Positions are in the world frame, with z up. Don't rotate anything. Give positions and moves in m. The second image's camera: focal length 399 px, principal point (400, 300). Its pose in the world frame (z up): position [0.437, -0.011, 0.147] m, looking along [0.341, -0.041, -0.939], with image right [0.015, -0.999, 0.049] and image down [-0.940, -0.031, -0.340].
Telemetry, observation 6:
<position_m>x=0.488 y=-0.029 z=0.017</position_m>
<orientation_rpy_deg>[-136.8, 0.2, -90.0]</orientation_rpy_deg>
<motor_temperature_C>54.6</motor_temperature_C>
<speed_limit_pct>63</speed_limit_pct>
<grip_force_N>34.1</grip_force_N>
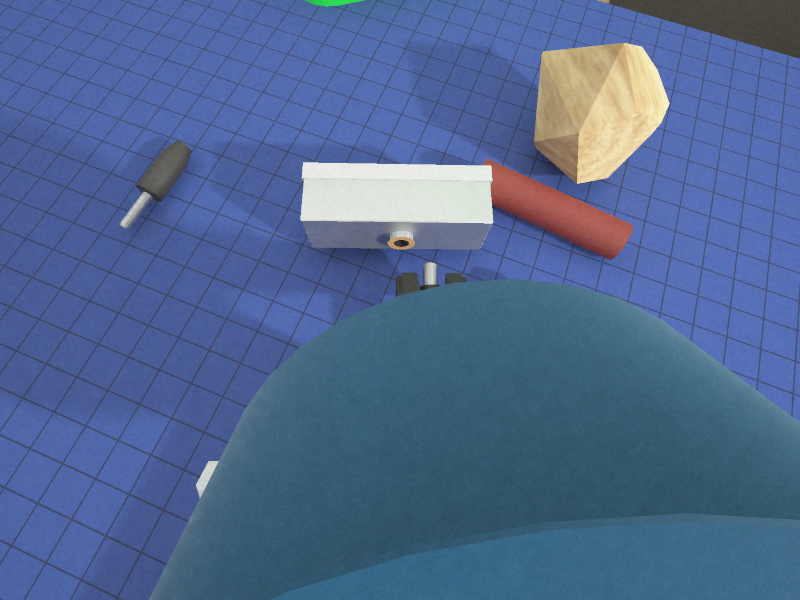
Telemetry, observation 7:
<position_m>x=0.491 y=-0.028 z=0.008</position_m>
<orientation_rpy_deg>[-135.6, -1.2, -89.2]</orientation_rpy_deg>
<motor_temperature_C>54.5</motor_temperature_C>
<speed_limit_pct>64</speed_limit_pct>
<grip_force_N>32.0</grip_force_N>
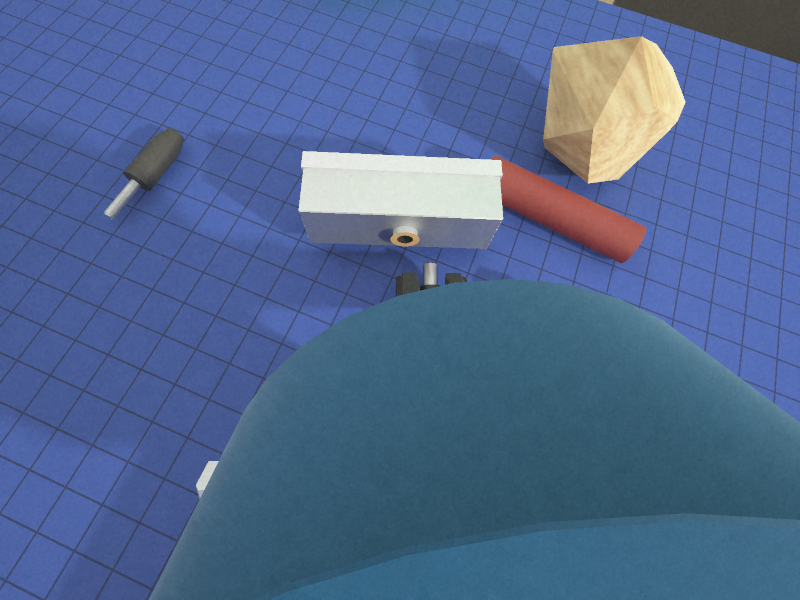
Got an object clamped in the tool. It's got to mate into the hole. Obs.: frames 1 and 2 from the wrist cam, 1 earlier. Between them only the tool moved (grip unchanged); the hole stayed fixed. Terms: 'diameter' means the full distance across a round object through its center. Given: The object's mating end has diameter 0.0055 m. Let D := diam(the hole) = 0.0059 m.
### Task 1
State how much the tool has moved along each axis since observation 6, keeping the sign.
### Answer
x=0.003 y=0.001 z=-0.009
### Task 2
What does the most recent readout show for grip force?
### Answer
32.0 N
